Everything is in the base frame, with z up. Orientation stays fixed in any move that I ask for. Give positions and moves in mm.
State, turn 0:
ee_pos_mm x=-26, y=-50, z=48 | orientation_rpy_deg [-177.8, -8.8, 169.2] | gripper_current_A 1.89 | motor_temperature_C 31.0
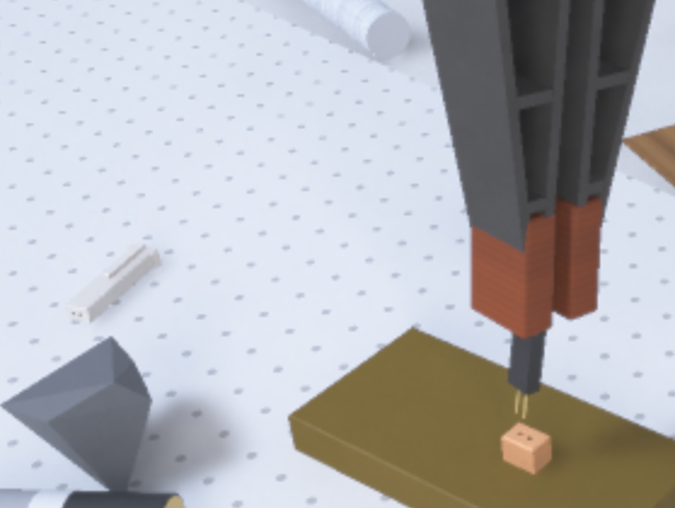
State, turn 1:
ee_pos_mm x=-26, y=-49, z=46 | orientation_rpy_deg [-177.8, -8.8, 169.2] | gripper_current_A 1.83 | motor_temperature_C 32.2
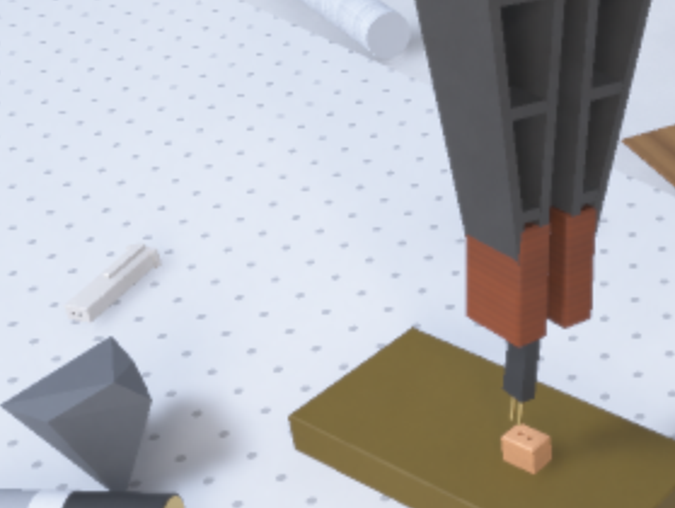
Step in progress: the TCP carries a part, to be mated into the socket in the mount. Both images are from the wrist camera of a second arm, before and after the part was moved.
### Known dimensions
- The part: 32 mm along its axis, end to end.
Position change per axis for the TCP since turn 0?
x=0, y=1, z=-2

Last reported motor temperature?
32.2 C

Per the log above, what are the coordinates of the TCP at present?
x=-26, y=-49, z=46
